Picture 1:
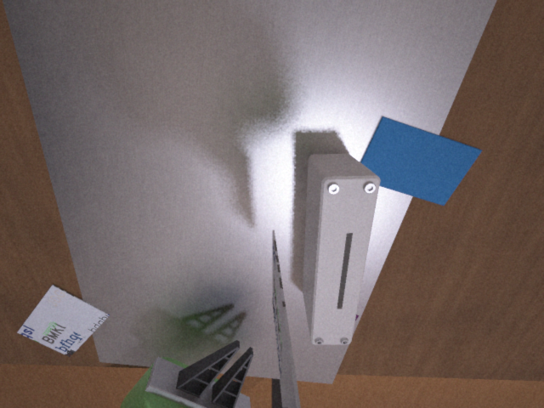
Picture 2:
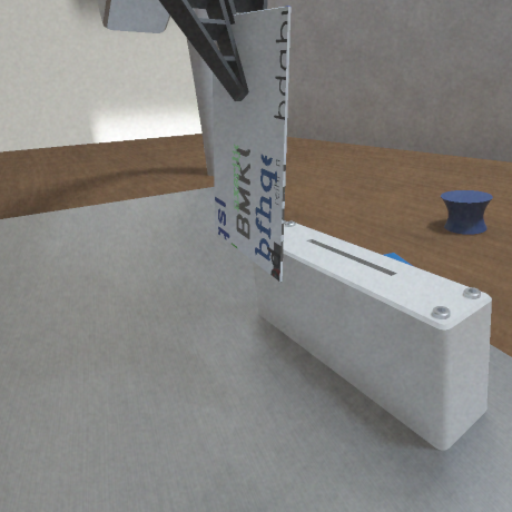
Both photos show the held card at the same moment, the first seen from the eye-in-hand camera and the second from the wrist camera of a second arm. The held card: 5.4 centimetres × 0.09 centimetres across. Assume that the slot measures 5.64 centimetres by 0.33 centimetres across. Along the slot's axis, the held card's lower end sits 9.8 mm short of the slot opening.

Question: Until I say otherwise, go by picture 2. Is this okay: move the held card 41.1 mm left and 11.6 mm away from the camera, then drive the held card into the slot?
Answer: No. That move goes the wrong way. Swing the held card's tail end 7° left and 2° away from the camera, pivoting on its tip. Shift the held card 41.1 mm right and 11.6 mm away from the camera. Then guide it straight in.
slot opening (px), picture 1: (344, 274)
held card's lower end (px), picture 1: (273, 270)
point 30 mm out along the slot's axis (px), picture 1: (362, 320)
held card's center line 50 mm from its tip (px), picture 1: (286, 382)
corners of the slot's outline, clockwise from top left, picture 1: (346, 233), (352, 233), (342, 308), (336, 309)
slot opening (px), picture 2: (346, 255)
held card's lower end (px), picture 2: (244, 253)
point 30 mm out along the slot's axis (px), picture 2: (343, 188)
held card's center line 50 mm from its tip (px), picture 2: (245, 123)
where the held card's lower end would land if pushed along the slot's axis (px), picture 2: (247, 277)
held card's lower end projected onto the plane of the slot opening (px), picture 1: (273, 258)
